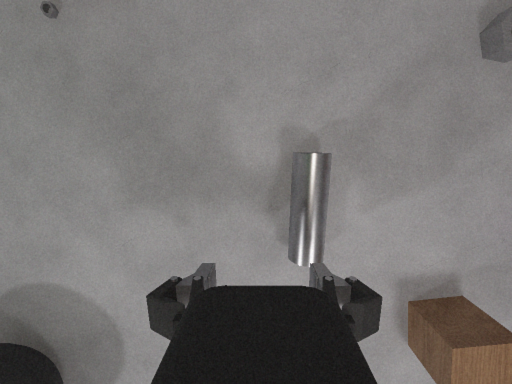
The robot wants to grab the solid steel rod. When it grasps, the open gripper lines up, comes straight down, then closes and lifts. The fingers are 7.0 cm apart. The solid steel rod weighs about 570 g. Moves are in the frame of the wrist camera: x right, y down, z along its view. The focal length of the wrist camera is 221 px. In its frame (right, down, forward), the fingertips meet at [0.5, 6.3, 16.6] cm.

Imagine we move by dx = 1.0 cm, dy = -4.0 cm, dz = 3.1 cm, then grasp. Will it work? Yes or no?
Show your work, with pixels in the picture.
Open fingertips: [234, 217] and [312, 217]
Their height above the table: 1.3 cm
Way in: a finger hits the solid steel rod at [318, 211].
Answer: No

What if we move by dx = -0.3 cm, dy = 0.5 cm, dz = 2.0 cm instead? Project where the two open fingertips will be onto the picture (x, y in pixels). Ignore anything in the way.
[216, 272] and [300, 272]

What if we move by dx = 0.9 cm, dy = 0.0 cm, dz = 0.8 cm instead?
[229, 271] and [318, 271]

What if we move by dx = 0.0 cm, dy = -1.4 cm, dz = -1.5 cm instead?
[212, 263] and [314, 263]

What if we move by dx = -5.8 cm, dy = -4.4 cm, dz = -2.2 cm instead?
[121, 220] and [227, 219]

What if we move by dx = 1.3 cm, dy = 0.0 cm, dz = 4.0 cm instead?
[237, 259] and [312, 259]

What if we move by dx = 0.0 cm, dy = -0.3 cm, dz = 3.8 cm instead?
[223, 256] and [299, 256]

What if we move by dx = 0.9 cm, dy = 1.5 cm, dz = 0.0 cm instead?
[228, 294] and [321, 295]

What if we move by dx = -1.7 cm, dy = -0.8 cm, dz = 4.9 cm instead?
[207, 248] and [279, 247]
